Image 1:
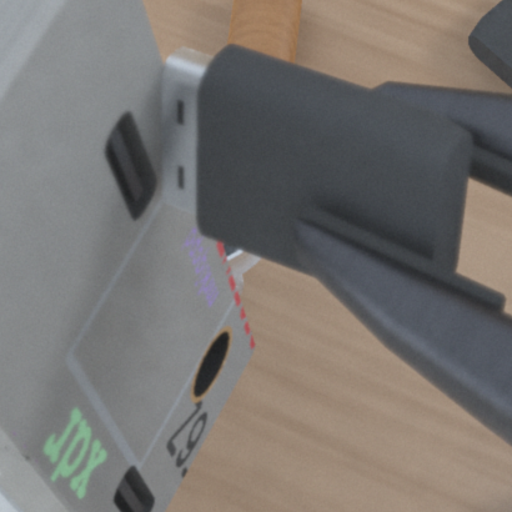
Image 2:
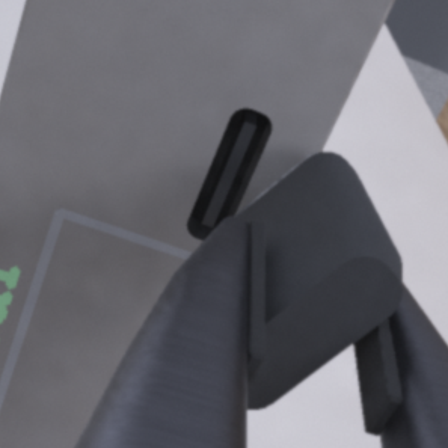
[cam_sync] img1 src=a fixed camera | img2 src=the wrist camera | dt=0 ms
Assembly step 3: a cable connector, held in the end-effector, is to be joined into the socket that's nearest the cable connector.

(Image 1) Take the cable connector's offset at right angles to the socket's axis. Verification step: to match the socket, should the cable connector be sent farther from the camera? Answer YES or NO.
NO
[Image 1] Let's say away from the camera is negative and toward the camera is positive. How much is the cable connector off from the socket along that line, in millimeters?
-5 mm
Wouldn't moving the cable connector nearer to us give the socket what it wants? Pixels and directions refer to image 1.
Yes
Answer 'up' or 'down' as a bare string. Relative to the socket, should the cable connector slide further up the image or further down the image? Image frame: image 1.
down
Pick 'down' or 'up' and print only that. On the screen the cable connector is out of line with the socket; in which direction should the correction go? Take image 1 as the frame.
down
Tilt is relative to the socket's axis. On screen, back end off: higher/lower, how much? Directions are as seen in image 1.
Higher, 3.7°
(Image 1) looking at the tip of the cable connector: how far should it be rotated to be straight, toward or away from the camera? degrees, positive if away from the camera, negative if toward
-5.1°
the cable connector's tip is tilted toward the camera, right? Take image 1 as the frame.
no
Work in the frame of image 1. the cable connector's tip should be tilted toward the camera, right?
yes
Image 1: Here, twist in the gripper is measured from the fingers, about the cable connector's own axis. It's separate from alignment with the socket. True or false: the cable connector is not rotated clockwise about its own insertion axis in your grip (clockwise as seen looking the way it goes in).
False
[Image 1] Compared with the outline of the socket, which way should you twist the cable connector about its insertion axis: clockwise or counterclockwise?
Twist it counterclockwise.
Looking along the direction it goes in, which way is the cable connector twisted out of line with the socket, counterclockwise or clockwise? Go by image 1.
It's twisted 27.8° clockwise out of line.
